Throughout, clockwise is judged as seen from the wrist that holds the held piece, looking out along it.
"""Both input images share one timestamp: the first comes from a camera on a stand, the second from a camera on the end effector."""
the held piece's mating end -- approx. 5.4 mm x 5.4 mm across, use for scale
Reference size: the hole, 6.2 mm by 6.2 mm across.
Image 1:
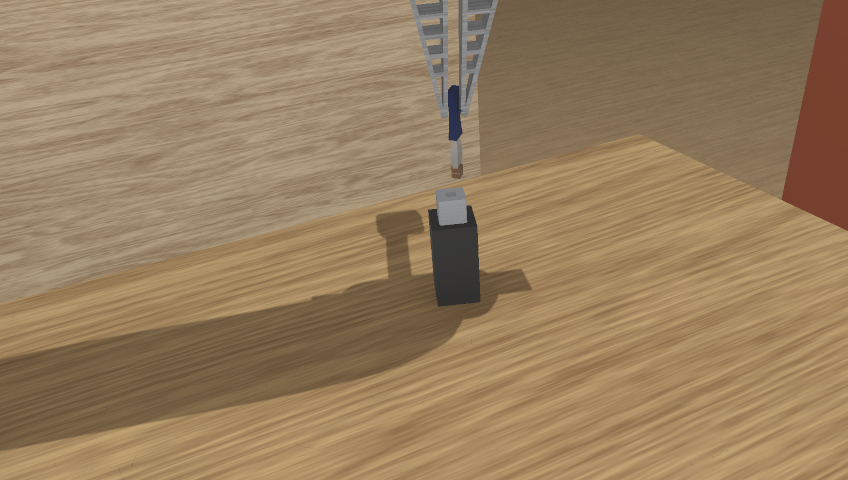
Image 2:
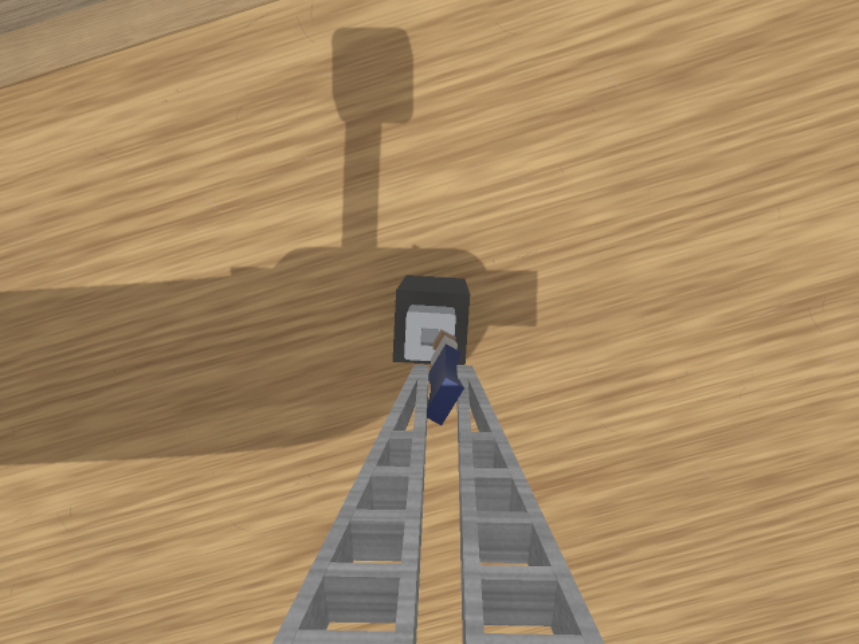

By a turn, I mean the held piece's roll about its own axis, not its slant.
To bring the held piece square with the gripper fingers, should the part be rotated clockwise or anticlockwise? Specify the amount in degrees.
Anticlockwise, 29°
